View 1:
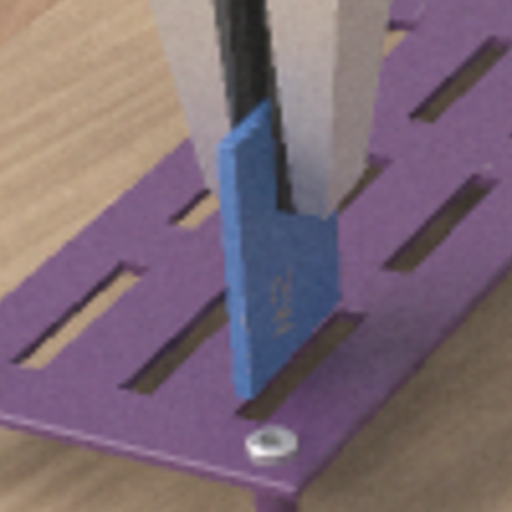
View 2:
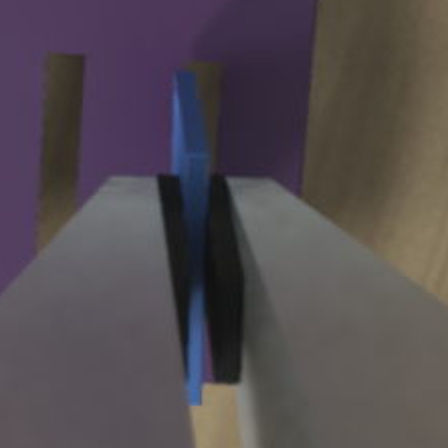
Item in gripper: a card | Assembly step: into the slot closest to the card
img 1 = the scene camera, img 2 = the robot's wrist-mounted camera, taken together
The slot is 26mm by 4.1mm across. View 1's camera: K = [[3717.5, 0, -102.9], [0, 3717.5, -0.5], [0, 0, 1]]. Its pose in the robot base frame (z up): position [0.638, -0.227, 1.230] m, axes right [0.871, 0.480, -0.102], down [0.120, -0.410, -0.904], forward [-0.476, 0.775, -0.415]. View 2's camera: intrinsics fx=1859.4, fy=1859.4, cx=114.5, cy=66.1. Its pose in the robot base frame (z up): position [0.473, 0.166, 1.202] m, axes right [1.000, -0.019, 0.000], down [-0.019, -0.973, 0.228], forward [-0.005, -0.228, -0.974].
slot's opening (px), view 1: (301, 364)
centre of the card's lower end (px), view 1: (289, 348)
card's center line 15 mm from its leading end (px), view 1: (282, 233)
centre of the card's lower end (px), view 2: (181, 179)
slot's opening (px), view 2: (195, 179)
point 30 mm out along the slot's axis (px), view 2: (209, 273)
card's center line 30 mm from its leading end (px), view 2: (192, 274)
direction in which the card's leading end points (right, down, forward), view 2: [0.00, -0.23, 0.97]
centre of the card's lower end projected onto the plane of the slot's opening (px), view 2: (181, 175)
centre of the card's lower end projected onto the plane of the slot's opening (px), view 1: (290, 360)

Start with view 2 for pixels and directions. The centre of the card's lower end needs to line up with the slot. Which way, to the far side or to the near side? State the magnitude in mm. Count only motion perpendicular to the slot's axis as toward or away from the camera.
far side, 0.6 mm

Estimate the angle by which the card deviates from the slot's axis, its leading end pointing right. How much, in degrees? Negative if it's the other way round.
0

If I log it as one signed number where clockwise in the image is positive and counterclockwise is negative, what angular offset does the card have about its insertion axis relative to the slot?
-2°

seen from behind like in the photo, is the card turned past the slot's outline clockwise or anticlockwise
anticlockwise
